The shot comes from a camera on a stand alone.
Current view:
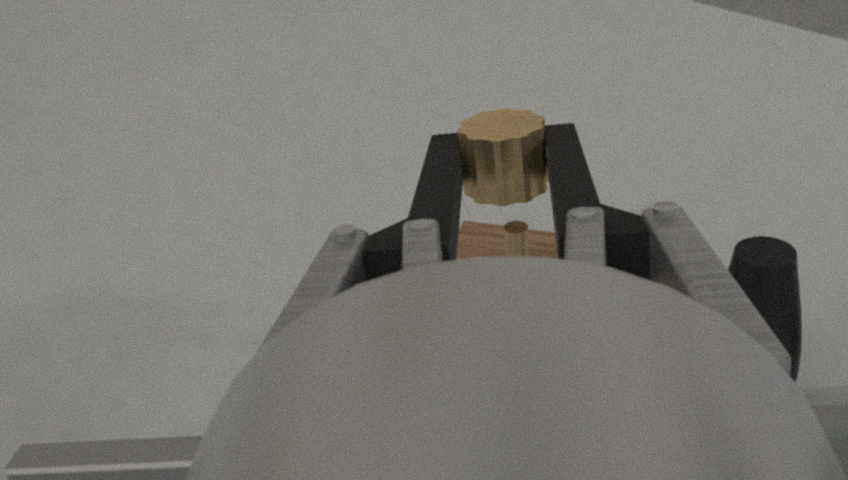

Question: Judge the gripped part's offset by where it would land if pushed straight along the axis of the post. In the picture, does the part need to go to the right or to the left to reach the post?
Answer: It needs to go to the right.
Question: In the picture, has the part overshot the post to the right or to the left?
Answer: It has overshot to the left.
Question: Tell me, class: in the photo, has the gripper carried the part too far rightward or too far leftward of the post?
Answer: It has carried it too far leftward.
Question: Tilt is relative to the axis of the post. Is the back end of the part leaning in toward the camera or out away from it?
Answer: away
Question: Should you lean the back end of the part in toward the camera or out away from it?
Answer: toward
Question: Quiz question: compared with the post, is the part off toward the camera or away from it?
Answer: Away from it
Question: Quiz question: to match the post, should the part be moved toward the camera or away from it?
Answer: Toward it
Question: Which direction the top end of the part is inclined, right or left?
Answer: It is inclined to the left.
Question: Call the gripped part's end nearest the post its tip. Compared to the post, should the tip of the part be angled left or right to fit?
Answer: Left.
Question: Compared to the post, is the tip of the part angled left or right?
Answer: Right.
